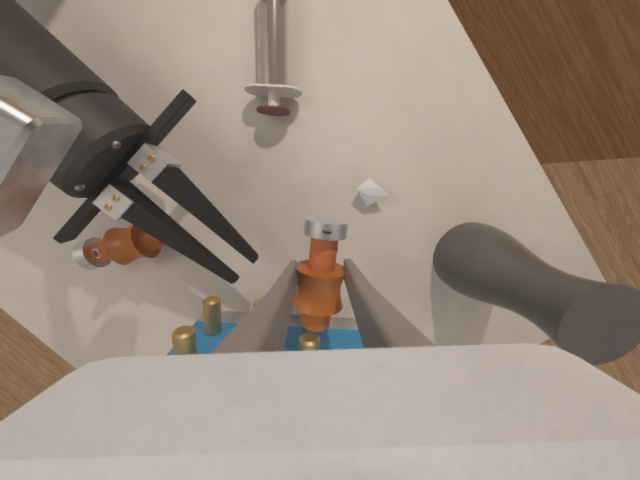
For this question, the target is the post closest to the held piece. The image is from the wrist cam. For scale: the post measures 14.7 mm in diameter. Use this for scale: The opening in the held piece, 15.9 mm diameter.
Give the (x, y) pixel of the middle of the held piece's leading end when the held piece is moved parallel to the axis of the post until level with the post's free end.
(314, 332)

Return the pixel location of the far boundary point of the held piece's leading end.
(315, 315)

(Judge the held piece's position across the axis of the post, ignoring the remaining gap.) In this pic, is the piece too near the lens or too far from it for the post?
Too far

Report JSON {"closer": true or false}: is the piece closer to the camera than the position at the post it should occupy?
{"closer": false}

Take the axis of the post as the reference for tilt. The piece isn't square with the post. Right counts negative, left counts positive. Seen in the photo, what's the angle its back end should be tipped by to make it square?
2°

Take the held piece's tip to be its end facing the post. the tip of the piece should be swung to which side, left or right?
right

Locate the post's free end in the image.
(309, 337)

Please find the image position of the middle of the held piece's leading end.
(315, 323)

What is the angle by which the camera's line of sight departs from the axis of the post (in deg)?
55°

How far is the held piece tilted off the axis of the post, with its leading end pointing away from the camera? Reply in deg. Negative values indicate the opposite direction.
0
